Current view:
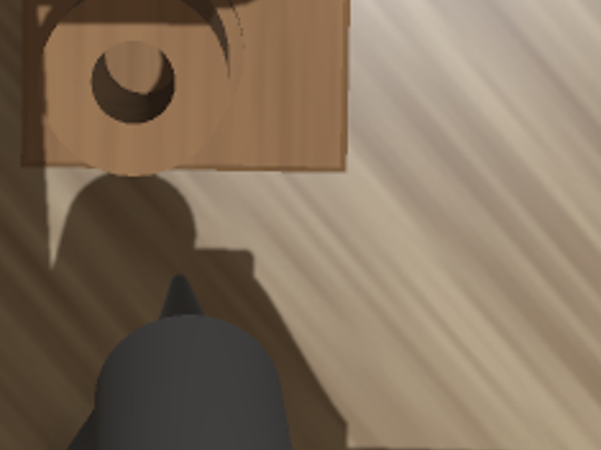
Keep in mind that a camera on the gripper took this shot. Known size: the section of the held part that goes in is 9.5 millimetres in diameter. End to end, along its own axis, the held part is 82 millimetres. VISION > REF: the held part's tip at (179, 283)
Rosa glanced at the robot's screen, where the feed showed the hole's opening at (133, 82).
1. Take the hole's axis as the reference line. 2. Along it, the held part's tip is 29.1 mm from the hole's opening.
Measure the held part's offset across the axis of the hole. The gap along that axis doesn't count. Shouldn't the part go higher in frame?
Yes
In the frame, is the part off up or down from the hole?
down
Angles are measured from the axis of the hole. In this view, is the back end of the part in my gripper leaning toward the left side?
No
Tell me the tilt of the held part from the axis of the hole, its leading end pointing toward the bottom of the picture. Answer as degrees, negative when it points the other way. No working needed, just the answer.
-10
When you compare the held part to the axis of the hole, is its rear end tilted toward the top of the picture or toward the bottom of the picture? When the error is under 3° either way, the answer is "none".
down
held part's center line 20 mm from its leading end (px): (186, 378)
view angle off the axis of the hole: 10°
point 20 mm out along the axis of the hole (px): (122, 111)
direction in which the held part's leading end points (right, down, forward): [-0.01, -0.26, 0.96]
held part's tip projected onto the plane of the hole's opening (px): (187, 216)
